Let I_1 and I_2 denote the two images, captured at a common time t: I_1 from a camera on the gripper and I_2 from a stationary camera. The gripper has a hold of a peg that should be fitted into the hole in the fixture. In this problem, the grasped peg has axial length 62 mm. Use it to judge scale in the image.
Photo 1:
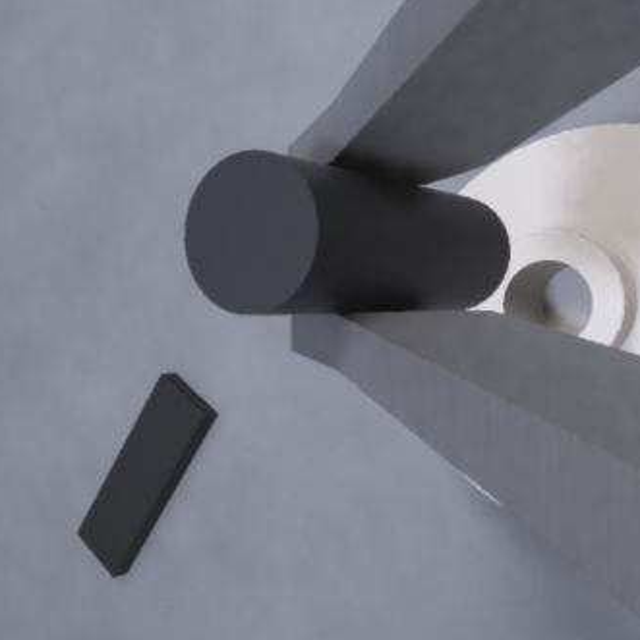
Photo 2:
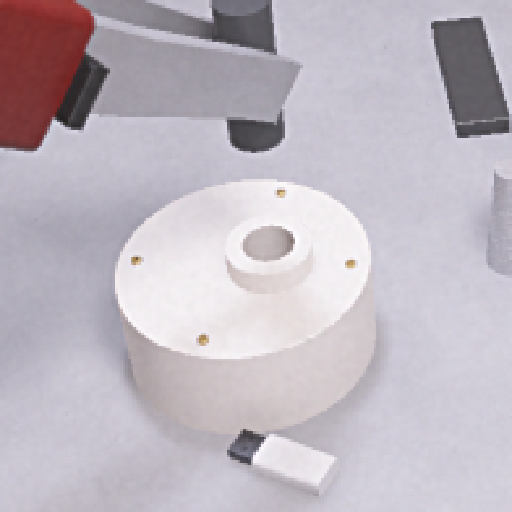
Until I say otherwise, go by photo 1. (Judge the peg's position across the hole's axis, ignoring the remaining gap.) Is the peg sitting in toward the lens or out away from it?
in
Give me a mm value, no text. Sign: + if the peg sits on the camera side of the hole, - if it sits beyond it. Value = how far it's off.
4.3
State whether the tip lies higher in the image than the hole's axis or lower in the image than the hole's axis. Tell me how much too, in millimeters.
Higher, 9.4 mm
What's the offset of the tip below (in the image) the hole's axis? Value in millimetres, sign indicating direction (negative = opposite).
-9.4
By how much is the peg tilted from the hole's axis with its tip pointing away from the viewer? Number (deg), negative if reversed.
0
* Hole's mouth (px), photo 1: (546,303)
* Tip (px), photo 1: (453,253)
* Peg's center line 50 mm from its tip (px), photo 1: (301,238)
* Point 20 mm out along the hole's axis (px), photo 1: (517,304)
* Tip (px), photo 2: (257,134)
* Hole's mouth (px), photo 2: (268,243)
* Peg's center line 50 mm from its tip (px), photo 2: (243,27)
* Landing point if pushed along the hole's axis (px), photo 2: (273,260)
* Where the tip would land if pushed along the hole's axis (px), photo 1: (567,265)
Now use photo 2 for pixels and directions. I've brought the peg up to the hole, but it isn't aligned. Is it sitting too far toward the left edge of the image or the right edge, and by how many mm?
The right edge, 0.9 mm
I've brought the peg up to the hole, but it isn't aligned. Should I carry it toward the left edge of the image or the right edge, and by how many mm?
The left edge, 0.9 mm
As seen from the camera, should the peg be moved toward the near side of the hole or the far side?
far
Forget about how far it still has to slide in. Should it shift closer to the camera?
No
